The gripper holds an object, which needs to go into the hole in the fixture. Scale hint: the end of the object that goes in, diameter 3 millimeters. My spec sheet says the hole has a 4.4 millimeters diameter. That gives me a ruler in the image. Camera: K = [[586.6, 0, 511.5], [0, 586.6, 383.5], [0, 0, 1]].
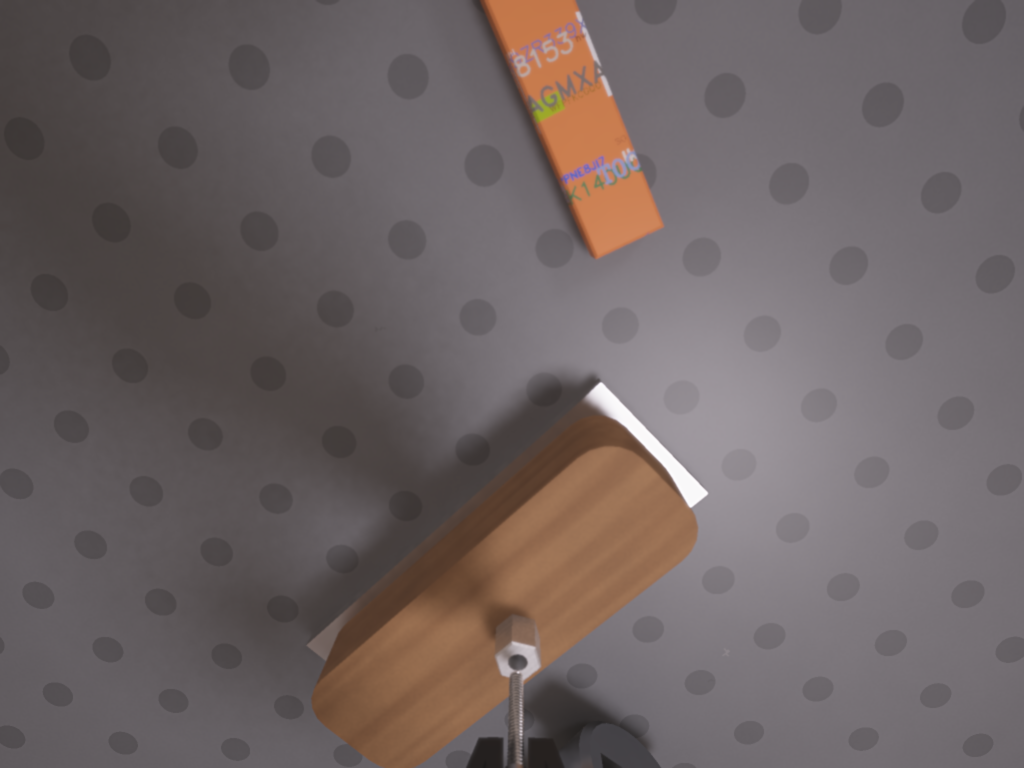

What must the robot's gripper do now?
It's lined up and straight, so push it straight in.
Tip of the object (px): (516, 676)
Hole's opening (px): (517, 662)
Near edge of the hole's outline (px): (517, 654)
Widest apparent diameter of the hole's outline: 20 px
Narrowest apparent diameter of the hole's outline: 17 px
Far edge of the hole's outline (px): (517, 670)
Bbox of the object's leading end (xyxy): [509, 670, 522, 682]
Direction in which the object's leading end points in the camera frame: [0.01, -0.28, 0.96]
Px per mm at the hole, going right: 4.6
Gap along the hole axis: 4.0 mm
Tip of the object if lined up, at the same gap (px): (517, 676)
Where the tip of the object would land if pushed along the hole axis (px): (516, 662)
